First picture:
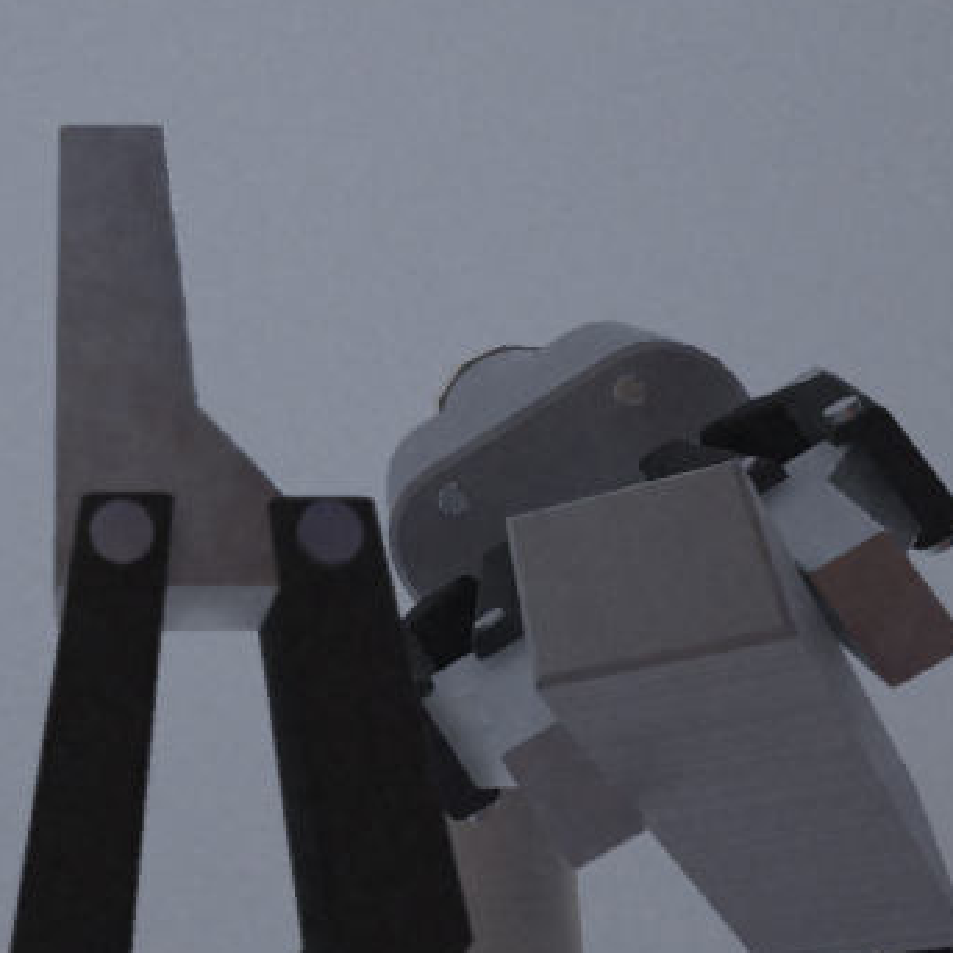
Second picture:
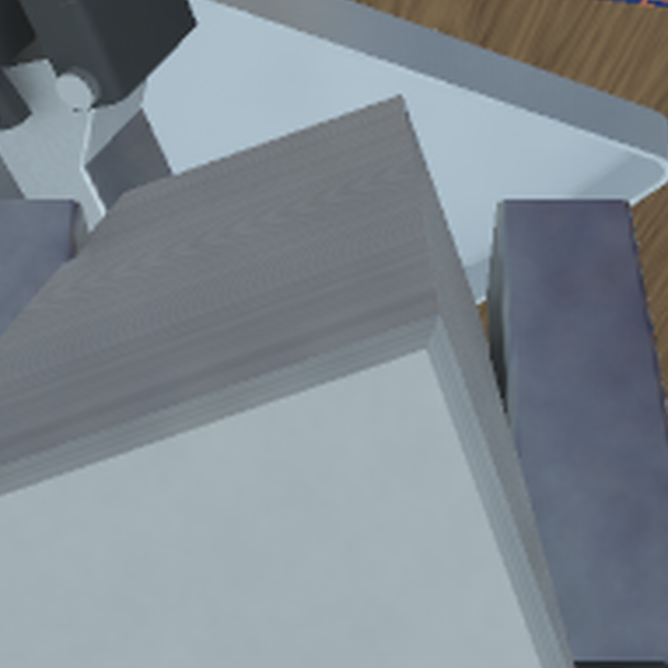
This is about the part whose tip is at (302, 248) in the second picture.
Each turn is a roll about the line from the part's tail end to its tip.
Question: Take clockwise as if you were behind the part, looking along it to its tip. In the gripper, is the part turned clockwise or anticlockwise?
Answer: anticlockwise
